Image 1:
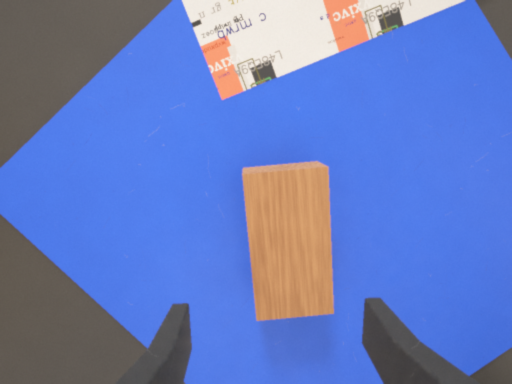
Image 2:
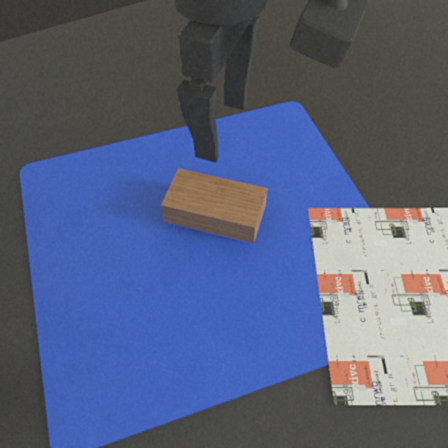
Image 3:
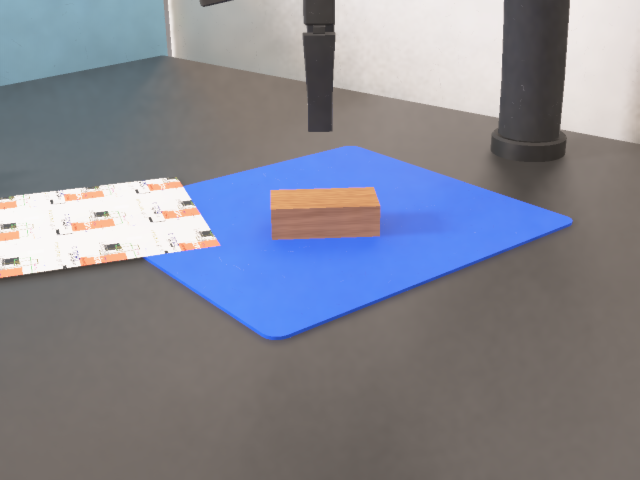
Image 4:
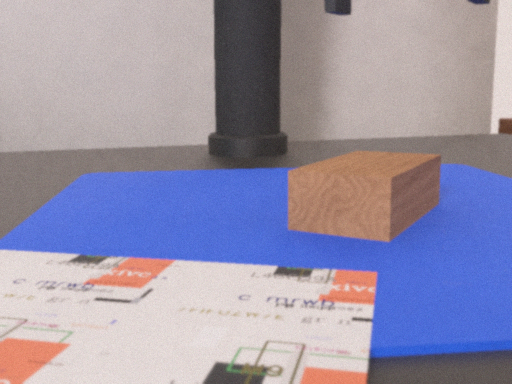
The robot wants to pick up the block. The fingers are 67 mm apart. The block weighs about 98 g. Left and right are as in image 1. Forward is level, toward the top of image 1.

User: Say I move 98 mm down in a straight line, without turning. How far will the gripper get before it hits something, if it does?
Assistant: About 80 mm
